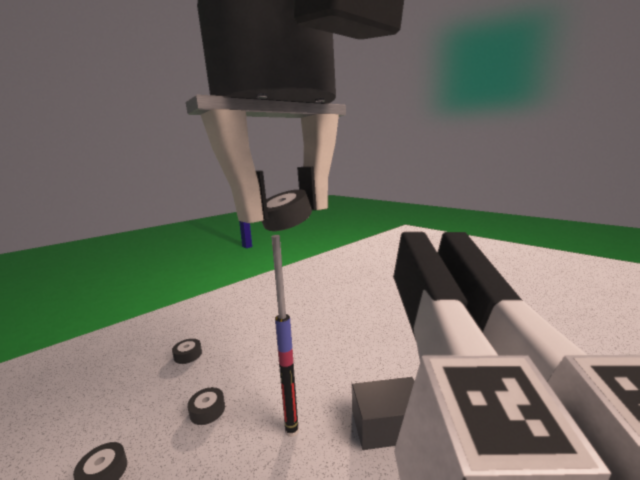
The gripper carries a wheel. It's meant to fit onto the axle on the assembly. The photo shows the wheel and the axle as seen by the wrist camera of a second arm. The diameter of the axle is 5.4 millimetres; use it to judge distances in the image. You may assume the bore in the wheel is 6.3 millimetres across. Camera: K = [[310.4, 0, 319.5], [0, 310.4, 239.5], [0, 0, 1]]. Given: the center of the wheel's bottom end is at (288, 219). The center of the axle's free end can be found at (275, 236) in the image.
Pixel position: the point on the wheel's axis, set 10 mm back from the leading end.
(282, 203)
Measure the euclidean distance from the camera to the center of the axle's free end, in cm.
20.4 cm
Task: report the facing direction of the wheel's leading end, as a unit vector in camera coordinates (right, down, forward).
[0.29, 0.85, 0.44]
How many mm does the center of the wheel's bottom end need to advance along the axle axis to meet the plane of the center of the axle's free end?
14.4 mm
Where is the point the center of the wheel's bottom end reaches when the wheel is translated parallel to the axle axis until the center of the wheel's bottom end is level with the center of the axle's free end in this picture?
(289, 242)
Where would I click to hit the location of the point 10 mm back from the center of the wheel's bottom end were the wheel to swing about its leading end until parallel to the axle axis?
(287, 202)
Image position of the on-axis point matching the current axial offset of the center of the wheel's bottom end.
(273, 214)
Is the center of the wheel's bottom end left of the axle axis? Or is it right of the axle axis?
Right
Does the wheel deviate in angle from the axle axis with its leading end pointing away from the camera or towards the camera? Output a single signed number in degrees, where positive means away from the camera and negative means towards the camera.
9
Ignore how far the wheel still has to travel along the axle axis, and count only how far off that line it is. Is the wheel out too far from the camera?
No
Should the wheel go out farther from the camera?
Yes
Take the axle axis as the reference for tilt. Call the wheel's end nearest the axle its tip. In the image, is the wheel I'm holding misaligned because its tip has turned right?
Yes
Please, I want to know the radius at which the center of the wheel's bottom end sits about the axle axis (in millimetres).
19.8 mm
